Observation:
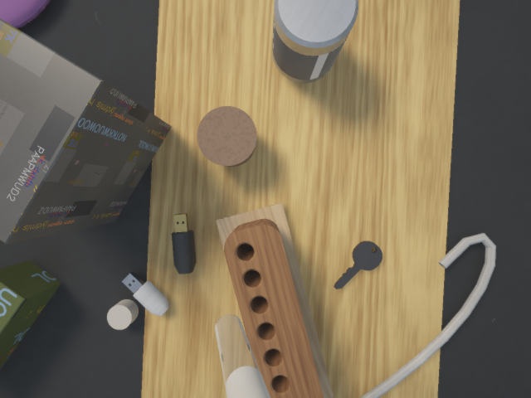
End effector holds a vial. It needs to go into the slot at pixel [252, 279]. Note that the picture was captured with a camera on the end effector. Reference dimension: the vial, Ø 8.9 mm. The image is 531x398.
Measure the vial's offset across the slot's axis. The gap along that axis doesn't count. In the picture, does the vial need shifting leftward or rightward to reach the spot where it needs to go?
It needs shifting rightward.
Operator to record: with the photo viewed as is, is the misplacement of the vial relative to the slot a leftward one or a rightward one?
Leftward
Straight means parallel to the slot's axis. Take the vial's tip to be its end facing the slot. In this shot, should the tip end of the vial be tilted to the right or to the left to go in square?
It should be tilted to the right.
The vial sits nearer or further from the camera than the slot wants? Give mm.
Nearer, 3 mm.
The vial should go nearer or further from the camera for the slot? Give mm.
Further, 3 mm.
